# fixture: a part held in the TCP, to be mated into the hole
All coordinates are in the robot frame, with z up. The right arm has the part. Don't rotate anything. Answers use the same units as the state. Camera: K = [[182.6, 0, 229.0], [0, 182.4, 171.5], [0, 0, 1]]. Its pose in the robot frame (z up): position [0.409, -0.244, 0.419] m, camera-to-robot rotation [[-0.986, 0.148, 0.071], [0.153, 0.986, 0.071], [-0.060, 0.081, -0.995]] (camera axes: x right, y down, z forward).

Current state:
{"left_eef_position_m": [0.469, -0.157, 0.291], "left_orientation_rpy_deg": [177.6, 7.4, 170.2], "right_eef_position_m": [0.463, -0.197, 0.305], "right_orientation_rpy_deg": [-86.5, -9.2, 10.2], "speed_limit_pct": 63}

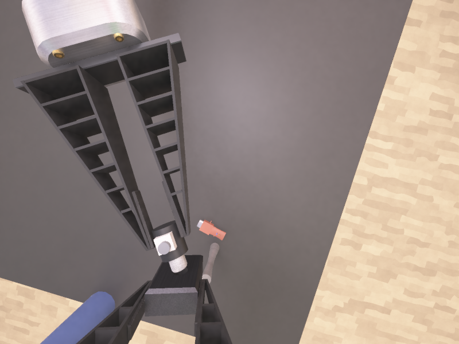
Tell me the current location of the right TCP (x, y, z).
[0.463, -0.197, 0.305]
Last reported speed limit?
63%
